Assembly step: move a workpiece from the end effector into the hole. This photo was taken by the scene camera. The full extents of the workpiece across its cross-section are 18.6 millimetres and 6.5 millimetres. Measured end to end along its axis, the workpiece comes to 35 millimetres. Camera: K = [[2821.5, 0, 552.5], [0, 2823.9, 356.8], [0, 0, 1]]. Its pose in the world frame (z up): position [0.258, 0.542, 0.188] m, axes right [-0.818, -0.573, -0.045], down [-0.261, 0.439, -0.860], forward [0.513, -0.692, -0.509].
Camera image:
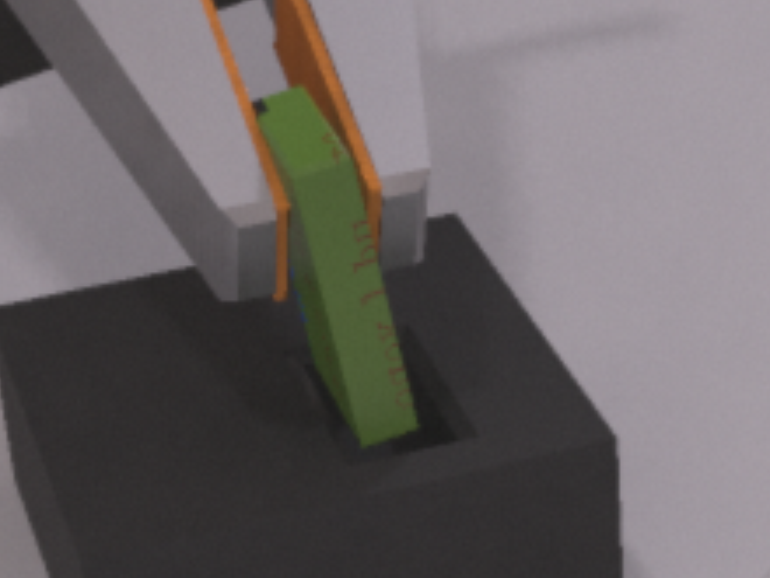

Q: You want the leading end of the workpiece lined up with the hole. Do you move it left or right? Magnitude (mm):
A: Right, 1.4 mm

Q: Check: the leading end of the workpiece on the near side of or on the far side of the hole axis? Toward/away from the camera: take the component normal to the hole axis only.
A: Near side

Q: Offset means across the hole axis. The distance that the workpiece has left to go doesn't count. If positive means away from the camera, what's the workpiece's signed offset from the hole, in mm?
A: -4.4 mm

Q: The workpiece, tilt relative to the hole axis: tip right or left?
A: Right

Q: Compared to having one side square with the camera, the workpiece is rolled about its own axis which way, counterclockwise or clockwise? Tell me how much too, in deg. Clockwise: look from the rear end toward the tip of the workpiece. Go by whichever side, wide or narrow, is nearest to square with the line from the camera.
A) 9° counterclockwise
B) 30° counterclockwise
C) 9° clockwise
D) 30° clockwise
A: A

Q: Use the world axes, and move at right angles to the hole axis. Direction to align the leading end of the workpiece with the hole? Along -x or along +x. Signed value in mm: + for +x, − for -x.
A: 1.9

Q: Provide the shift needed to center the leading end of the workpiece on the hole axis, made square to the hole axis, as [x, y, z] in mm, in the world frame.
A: [1.9, -4.3, 0.0]

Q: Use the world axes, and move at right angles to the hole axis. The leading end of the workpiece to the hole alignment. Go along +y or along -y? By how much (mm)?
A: -y, 4.3 mm

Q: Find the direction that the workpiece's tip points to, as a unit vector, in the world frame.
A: [-0.07, -0.12, -0.99]

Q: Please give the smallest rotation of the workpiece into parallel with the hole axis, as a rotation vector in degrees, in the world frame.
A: [7, -4, 0]

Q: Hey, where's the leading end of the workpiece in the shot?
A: (366, 399)

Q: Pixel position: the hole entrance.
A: (378, 391)

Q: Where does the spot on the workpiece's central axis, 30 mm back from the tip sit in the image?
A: (307, 167)

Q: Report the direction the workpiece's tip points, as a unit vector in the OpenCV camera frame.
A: [0.17, 0.82, 0.55]

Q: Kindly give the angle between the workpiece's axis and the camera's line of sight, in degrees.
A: 57°

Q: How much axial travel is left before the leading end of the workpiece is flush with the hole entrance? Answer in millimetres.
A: 1.8 mm

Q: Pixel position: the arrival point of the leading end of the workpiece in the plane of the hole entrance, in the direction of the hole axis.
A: (368, 413)

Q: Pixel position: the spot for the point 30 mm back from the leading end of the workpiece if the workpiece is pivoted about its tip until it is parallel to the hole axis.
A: (344, 156)

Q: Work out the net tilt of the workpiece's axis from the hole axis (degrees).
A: 8°
